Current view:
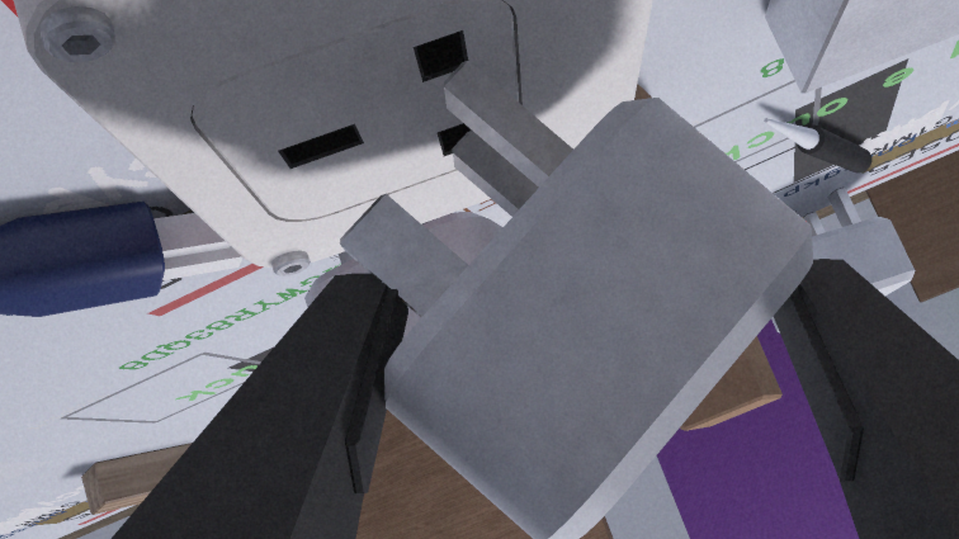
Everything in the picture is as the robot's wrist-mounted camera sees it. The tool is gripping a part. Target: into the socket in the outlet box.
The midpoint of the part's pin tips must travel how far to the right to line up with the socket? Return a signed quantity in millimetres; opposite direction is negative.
-0.9
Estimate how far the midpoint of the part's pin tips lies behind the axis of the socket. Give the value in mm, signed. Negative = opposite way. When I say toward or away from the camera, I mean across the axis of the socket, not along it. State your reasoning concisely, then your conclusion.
Leading end at (404, 174), socket at (379, 126)
Gap along the axis ≈ 7.9 mm
Pushed straight in, it lands at (383, 117)
Its miss has a component of 7.7 px toward the viewer
Scale that way ≈ 3.79 px/mm
Offset = 7.7 / 3.79 = 2.0 mm
Answer: -2.0
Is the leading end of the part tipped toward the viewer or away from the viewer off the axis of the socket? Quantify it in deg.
toward, 6 deg
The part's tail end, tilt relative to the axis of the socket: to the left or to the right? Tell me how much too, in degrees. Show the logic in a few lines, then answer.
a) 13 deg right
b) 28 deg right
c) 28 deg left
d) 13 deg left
Leading end at (404, 174)
30 mm back along its center line: (594, 338)
If it were straight, that would be at (490, 407)
The difference has a component of 124.2 px to the right
At about 8.67 px/mm, that's 124.2 / 8.67 = 14.3 mm
Its tail end leans asin(14.3 / 30) = 28° that way, so its leading end points to the left
Answer: b
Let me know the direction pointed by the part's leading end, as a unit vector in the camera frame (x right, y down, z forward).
[-0.75, -0.65, 0.06]
